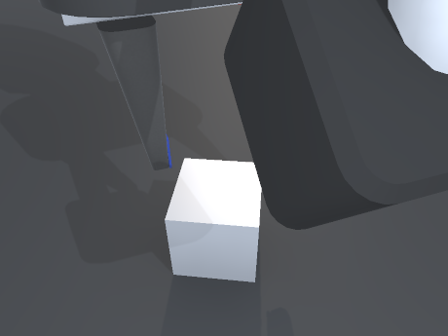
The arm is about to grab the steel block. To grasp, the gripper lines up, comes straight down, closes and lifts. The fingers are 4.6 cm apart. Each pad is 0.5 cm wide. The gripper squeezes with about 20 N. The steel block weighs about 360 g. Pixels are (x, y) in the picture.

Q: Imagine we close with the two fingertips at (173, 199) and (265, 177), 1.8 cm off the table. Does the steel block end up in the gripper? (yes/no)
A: no
